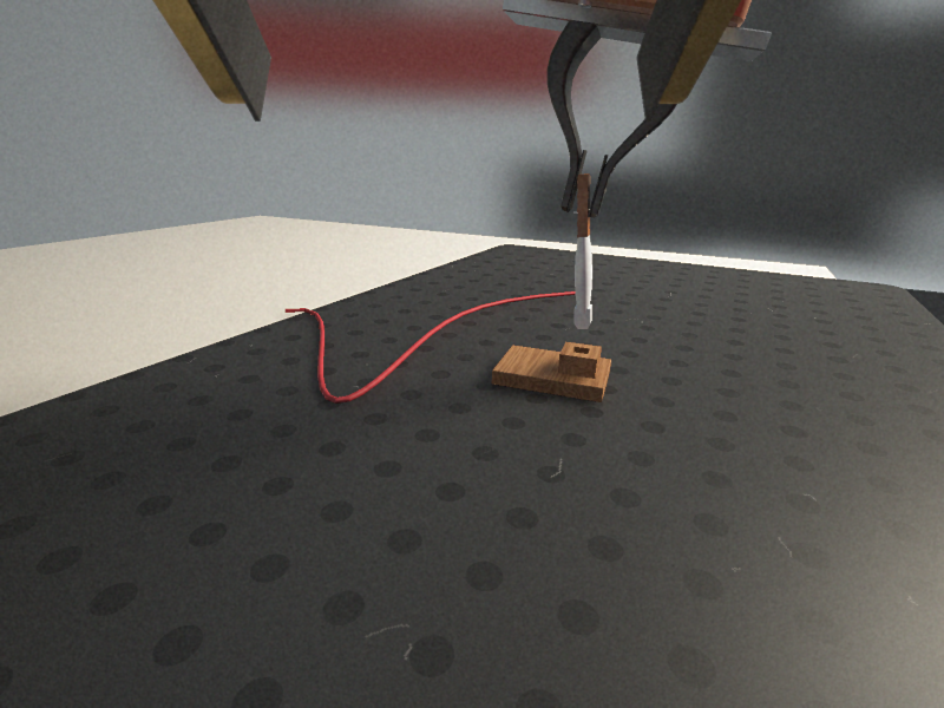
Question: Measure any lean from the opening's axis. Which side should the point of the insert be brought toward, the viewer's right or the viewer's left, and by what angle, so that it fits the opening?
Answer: The viewer's left, 5°
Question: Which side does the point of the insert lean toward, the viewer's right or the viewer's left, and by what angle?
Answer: The viewer's right, 5°
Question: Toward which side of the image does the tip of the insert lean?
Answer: Right
